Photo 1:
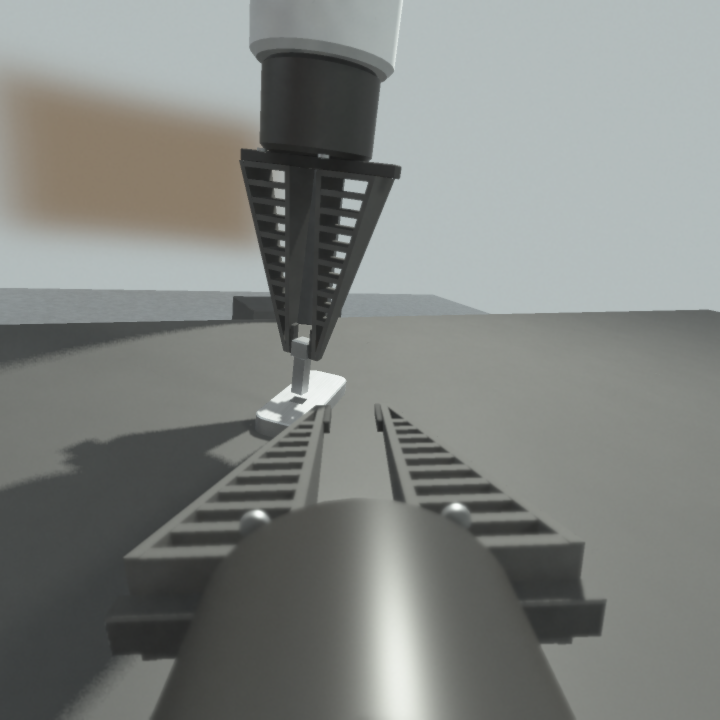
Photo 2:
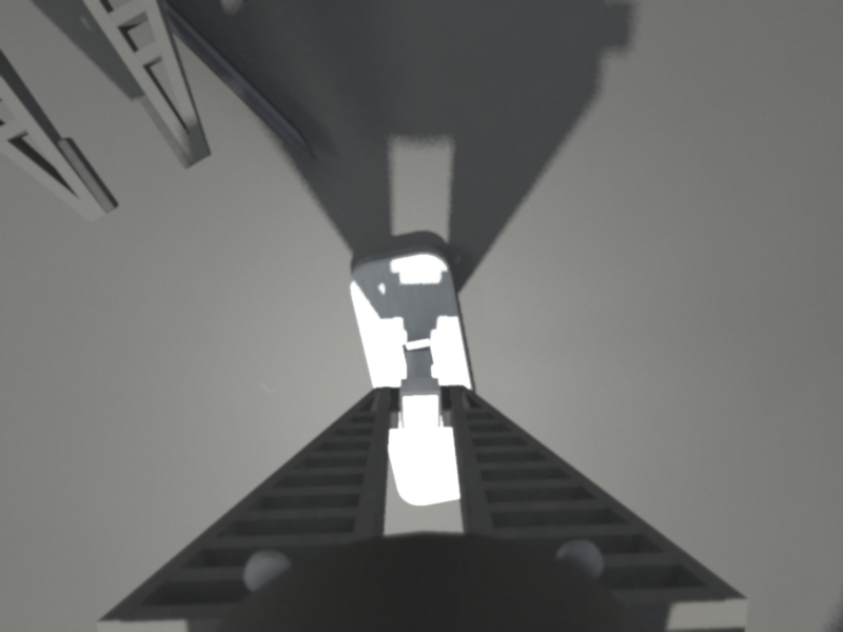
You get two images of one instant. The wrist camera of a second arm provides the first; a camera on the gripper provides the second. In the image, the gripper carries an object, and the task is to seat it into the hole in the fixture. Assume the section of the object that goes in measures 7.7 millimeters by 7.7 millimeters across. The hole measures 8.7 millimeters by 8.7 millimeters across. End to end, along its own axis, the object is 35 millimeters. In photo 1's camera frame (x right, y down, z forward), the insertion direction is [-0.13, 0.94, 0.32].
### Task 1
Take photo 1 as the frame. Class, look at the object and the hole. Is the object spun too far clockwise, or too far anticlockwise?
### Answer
clockwise

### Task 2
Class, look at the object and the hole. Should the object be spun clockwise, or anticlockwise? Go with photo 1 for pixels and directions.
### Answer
anticlockwise

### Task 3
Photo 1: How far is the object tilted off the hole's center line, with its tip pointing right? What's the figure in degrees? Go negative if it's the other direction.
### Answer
0
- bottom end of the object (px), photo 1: (299, 392)
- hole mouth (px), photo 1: (298, 399)
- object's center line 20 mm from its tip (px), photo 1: (302, 362)
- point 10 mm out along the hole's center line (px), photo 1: (299, 385)
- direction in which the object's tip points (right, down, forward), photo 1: [-0.13, 0.94, 0.32]
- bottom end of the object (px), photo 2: (418, 362)
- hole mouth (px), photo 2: (418, 354)
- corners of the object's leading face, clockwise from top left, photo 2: (405, 351), (430, 350), (430, 373), (406, 374)
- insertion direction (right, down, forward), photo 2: [-0.04, -0.31, 0.95]
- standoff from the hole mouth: 5.2 mm
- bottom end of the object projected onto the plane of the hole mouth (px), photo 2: (417, 356)
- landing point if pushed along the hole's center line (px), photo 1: (298, 399)

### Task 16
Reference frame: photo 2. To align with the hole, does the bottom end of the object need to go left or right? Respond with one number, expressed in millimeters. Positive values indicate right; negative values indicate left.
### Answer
0.1
